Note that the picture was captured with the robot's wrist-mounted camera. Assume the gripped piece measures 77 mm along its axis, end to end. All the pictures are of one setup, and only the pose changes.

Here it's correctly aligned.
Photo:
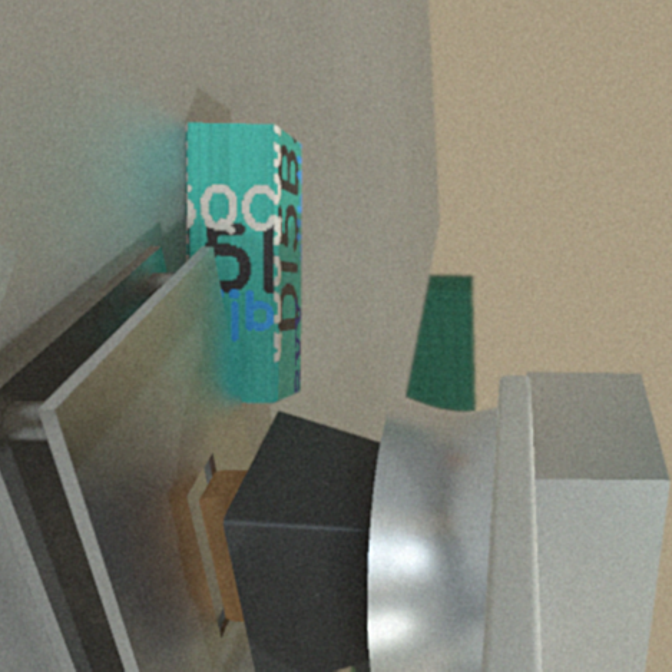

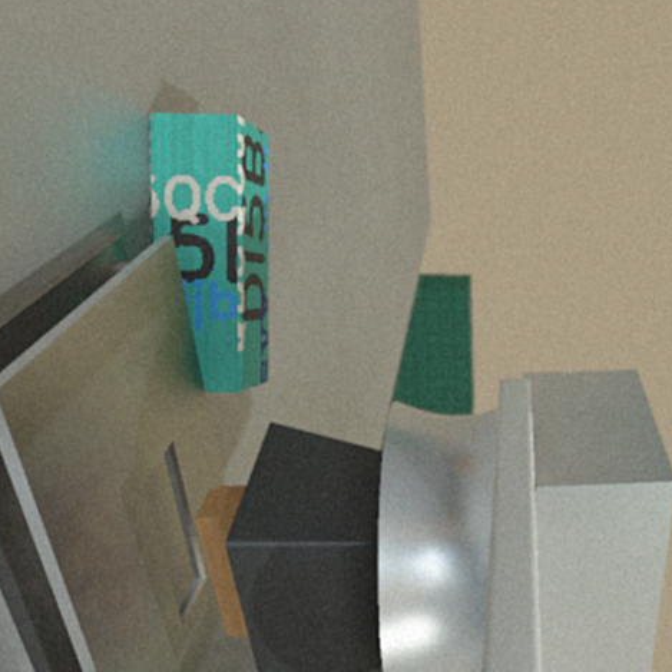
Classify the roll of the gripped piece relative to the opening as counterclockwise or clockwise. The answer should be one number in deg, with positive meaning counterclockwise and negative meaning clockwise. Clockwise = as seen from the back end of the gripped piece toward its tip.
2
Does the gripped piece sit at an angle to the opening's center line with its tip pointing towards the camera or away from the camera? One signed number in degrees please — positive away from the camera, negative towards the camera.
-2
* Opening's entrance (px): (178, 535)
